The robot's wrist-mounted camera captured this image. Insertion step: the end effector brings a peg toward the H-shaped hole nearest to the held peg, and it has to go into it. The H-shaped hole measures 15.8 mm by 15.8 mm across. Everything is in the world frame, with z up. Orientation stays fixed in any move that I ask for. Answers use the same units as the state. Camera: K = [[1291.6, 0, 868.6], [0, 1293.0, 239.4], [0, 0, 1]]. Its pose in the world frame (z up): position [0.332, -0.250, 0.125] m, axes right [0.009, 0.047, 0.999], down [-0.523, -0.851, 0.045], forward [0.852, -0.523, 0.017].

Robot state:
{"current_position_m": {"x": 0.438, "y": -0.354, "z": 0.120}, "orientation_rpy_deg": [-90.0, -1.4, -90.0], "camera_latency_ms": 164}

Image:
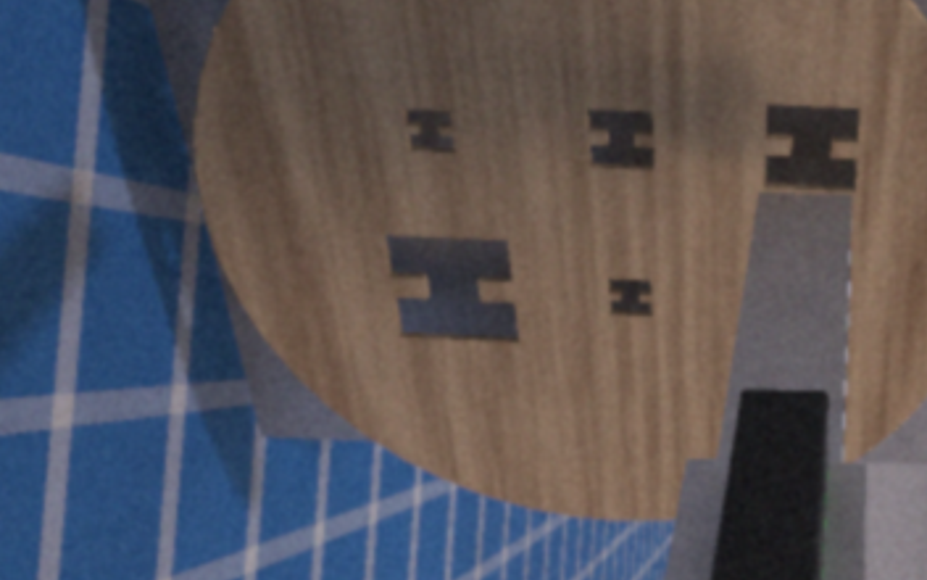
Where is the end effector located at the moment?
{"x": 0.438, "y": -0.354, "z": 0.120}
